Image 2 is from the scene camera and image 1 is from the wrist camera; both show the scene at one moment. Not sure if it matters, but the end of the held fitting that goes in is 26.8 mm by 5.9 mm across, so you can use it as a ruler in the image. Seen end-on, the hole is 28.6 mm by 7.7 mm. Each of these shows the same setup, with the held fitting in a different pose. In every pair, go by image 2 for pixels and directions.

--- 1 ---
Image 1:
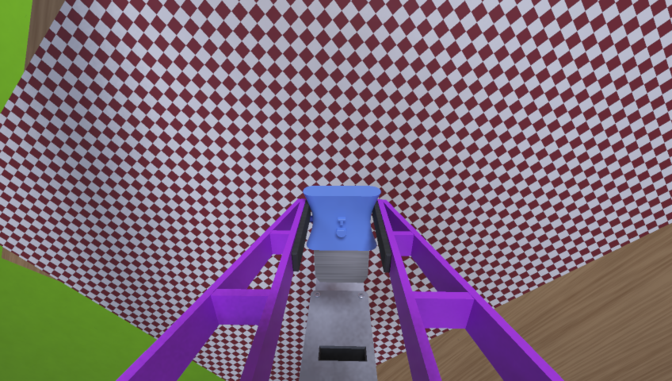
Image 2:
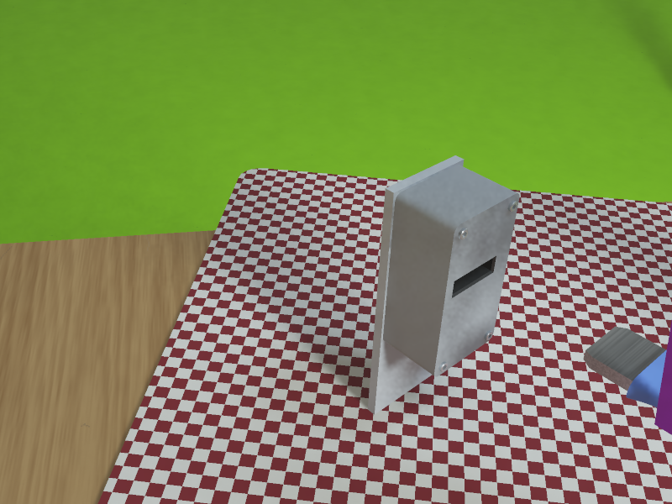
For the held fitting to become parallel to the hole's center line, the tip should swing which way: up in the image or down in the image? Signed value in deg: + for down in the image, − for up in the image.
0
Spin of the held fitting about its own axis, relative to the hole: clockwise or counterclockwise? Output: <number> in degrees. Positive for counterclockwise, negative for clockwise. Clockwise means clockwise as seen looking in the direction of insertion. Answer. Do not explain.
0
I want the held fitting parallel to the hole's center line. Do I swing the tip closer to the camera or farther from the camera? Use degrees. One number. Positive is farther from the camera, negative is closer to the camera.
0
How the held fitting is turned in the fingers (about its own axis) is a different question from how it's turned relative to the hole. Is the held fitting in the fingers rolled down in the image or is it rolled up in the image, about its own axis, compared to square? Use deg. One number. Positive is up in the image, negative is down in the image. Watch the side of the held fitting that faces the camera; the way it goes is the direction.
0

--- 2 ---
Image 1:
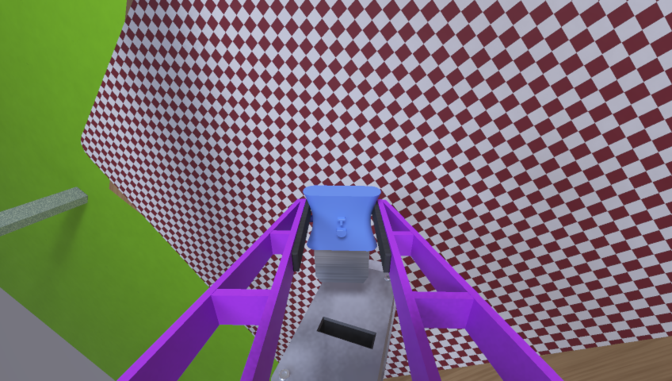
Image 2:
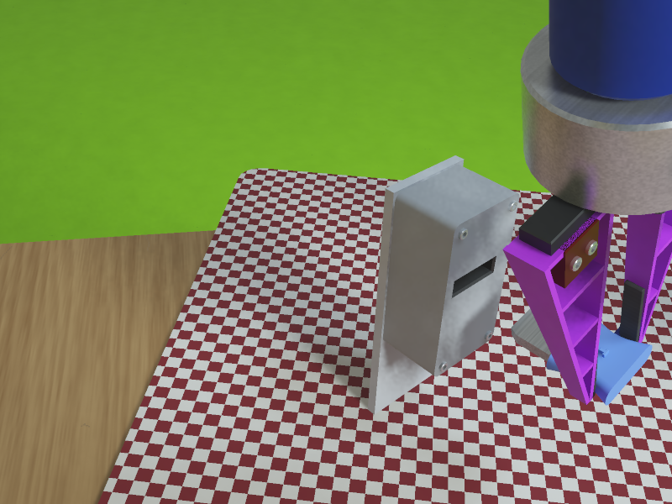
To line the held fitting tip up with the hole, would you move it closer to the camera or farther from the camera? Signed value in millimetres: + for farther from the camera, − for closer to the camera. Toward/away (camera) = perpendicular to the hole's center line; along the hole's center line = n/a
-10
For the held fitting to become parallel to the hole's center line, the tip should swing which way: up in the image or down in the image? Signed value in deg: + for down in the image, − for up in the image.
0
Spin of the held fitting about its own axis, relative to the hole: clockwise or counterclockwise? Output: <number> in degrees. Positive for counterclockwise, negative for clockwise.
16
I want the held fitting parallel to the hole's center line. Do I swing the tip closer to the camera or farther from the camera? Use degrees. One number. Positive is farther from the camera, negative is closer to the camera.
0
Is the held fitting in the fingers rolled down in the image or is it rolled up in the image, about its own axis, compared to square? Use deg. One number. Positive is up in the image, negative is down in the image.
2

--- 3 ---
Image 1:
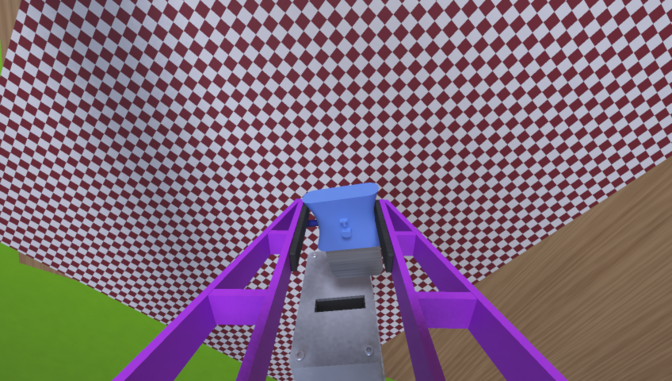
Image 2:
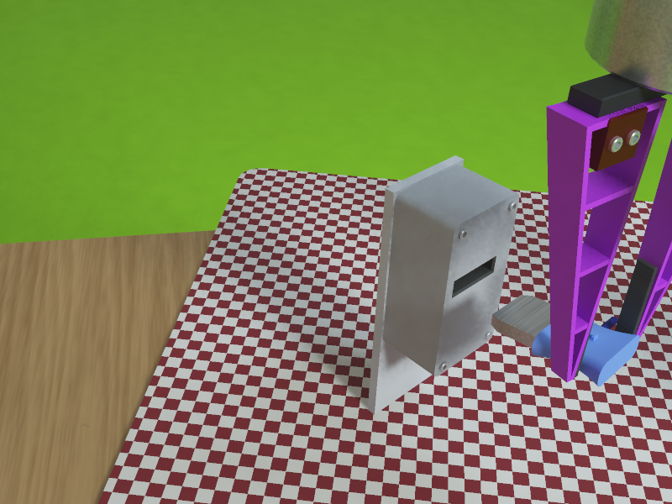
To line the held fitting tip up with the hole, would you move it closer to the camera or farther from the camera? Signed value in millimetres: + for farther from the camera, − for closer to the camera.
14
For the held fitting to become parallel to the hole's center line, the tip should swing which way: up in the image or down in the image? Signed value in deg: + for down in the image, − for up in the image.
-6
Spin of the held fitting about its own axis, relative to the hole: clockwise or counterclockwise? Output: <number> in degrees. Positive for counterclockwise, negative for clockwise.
-5
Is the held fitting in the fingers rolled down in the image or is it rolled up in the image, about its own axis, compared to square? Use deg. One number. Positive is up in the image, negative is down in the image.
4

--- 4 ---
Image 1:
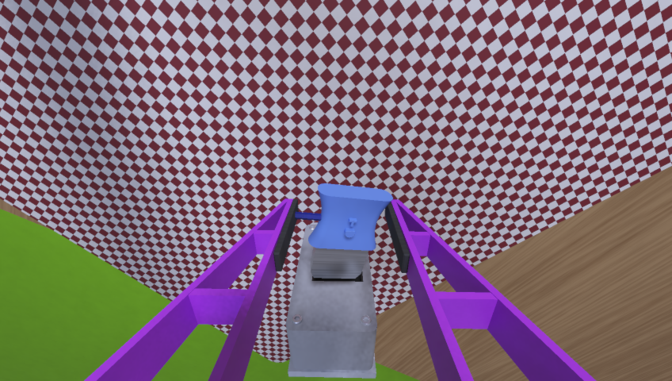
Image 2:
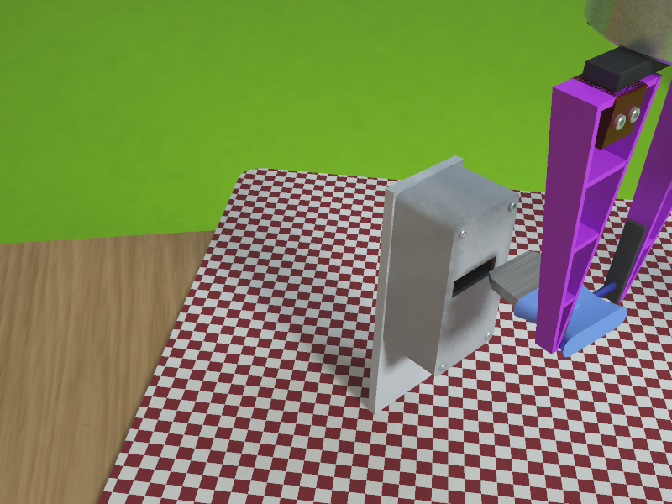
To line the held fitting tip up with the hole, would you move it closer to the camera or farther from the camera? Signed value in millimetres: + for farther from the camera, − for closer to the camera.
8
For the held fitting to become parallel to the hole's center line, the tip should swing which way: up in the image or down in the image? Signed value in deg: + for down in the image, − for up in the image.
7
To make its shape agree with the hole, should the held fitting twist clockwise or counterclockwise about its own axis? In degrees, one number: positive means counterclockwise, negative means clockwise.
-10
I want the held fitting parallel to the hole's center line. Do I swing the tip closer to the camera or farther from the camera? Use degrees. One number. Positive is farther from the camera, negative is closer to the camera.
-9
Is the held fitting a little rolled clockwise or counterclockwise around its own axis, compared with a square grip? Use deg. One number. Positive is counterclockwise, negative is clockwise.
10

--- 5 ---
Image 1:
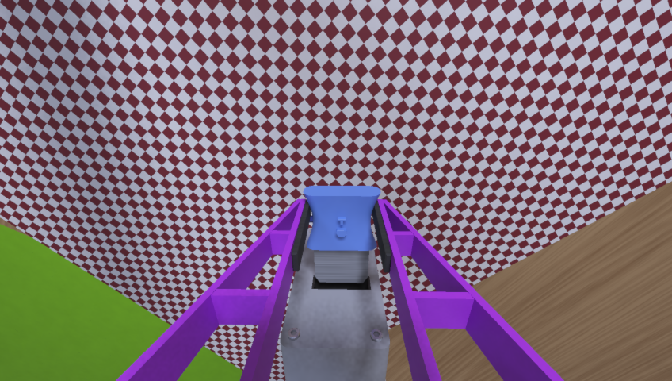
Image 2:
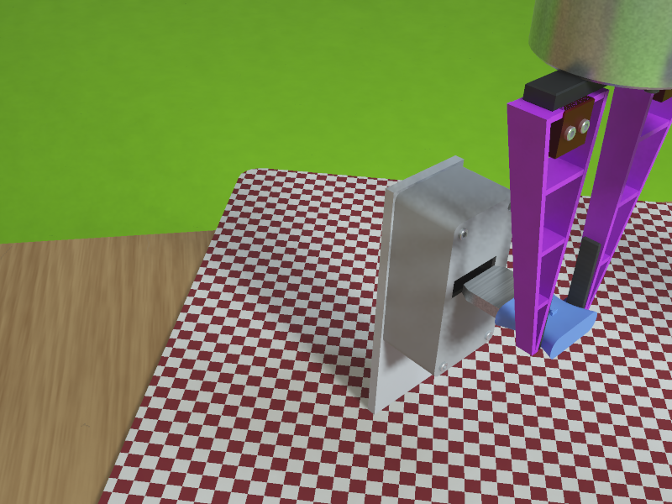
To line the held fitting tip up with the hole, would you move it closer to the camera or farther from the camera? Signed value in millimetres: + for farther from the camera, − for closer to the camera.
0
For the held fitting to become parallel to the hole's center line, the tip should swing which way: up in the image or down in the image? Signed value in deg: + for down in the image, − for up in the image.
0
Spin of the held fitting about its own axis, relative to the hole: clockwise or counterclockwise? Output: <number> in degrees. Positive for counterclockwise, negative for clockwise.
0
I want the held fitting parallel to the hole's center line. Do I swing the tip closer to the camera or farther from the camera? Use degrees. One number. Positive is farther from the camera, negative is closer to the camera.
0
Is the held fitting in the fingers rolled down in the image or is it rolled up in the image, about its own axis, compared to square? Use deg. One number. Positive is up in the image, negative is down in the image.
0
